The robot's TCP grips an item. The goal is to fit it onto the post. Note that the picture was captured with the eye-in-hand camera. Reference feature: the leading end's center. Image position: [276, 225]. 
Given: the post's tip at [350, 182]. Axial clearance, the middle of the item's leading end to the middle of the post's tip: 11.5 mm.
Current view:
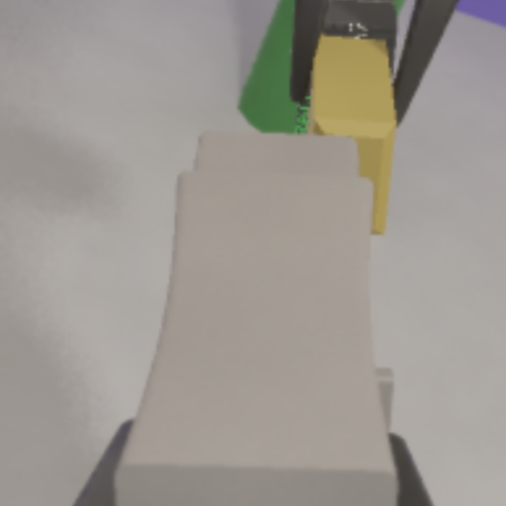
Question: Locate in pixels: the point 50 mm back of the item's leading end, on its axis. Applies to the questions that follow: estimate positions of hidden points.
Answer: [267, 387]

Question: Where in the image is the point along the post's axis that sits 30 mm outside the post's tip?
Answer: [354, 263]

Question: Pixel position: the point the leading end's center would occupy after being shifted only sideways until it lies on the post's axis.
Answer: [351, 211]

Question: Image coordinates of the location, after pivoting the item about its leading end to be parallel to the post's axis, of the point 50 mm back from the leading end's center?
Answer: [267, 387]

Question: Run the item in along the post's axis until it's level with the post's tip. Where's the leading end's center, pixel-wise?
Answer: [278, 196]

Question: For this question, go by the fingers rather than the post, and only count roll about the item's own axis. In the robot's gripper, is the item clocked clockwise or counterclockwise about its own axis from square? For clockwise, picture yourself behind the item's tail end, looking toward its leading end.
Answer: Counterclockwise

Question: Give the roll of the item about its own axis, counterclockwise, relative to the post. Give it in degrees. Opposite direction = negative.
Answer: 2

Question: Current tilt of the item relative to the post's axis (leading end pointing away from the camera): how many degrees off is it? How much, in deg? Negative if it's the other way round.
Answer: 0

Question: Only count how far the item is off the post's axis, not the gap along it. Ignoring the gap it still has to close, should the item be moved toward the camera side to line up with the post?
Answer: Yes

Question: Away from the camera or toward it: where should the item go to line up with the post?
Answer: Toward it

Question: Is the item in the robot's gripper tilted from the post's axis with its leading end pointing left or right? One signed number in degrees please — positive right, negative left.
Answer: 0

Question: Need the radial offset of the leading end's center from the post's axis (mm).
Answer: 12.5 mm
